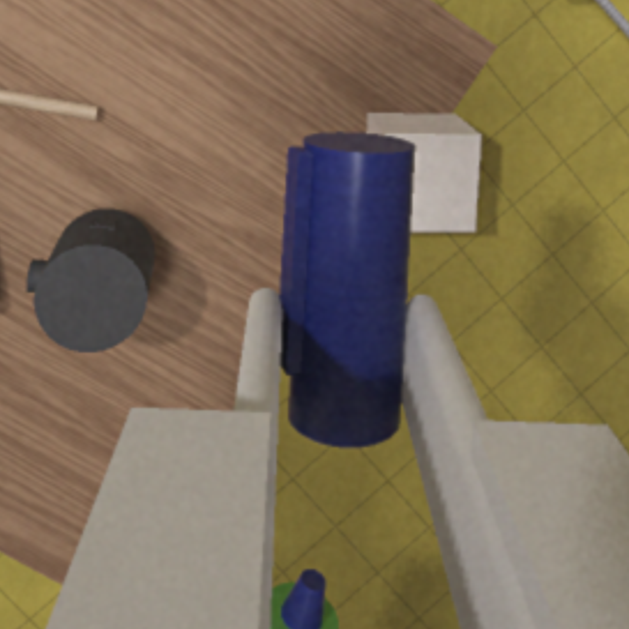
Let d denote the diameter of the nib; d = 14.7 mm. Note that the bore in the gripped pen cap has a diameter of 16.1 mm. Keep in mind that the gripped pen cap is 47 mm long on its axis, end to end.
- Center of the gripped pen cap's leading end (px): (343, 418)
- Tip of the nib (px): (313, 579)
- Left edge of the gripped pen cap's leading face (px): (289, 409)
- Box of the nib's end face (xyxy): [301, 568, 326, 590]
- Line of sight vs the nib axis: 51 deg
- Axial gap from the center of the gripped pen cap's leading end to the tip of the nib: 0.0257 m
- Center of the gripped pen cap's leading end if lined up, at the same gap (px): (358, 441)
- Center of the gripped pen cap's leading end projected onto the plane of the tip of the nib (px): (300, 551)
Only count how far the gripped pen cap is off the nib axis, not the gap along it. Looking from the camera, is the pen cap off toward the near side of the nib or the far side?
Far side
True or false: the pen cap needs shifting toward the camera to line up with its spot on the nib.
True
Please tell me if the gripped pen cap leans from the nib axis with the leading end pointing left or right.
Right
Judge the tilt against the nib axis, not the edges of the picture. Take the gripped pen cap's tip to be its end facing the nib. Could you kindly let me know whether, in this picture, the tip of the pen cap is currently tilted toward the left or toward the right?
The tip is tilted toward the right.
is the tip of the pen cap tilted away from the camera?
no
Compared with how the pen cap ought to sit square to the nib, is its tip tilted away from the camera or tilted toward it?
Toward it
